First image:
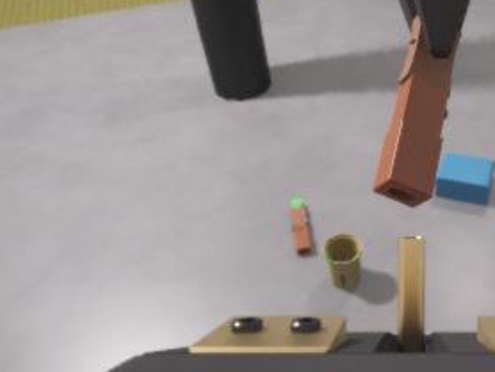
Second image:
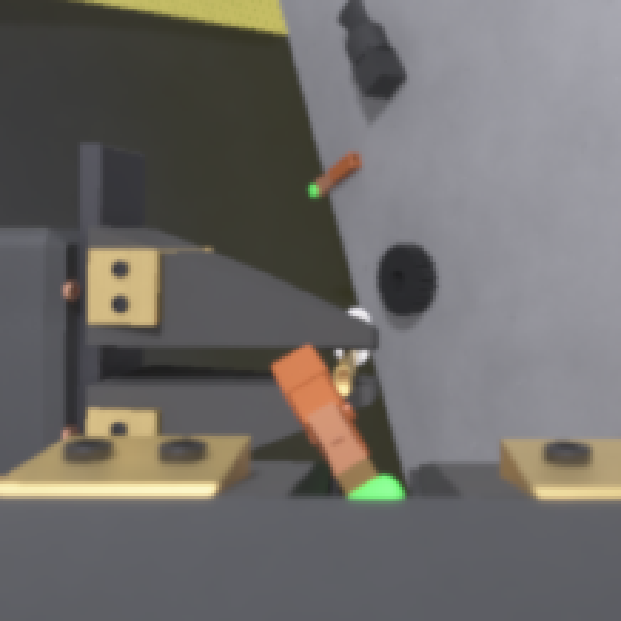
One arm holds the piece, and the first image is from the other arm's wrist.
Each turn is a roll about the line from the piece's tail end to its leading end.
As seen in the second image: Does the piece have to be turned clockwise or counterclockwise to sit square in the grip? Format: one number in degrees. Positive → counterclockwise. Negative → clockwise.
-27
